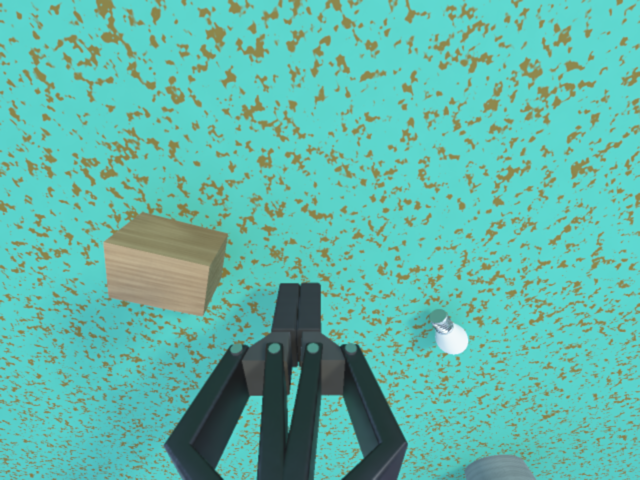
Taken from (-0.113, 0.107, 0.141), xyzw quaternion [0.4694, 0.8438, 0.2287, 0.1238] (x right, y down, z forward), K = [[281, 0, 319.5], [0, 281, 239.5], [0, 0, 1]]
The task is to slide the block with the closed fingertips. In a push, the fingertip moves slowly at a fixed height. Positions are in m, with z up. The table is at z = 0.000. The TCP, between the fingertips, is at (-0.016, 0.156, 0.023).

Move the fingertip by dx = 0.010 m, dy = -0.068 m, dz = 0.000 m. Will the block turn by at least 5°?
Yes

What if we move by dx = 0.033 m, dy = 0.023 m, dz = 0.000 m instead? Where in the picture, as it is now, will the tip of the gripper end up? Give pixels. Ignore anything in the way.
(305, 349)

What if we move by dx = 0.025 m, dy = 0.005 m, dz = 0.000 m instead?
(287, 331)
